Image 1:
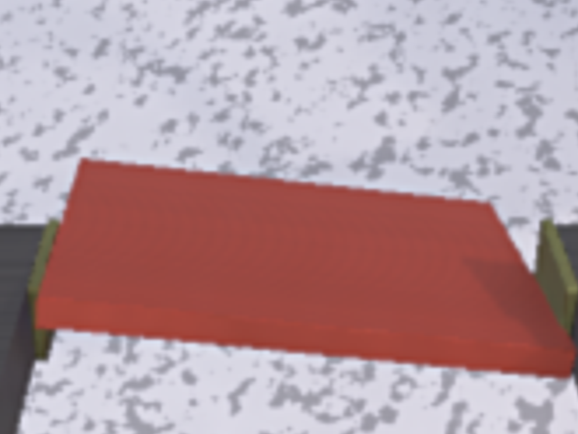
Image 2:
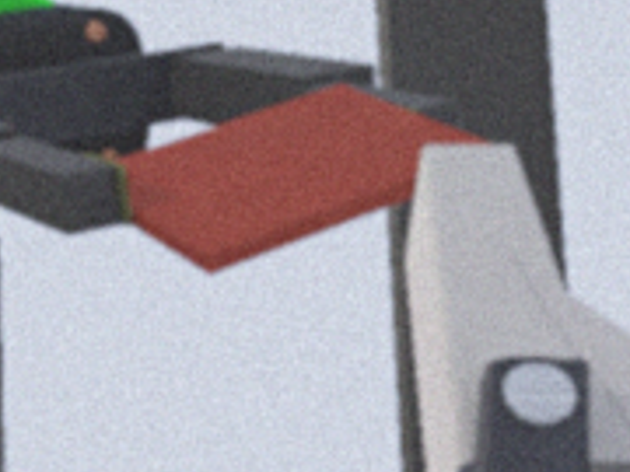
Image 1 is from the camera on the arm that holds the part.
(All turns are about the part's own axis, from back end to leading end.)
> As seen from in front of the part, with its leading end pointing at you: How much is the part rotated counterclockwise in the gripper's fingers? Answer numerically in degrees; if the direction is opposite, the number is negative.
7

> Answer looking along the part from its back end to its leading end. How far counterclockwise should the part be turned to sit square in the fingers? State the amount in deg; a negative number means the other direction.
7

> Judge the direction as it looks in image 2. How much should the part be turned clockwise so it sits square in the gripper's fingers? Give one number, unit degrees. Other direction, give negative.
7

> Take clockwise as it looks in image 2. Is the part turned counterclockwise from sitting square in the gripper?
Yes
